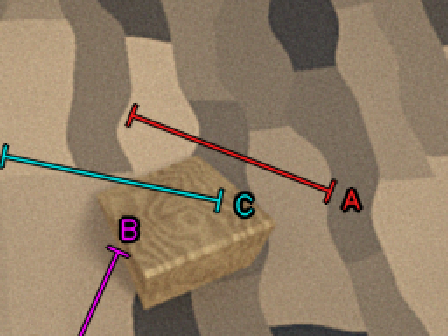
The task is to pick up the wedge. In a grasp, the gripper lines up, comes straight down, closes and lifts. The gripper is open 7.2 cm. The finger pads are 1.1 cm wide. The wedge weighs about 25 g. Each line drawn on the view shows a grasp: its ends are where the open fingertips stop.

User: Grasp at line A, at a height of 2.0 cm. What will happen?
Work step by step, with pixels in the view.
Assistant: Open fingertips: (131, 115) and (330, 191)
Way in: clear.
Between the pads: nothing. They close 0.5 cm to the side of it.
Answer: The fingers miss it, and close on air.
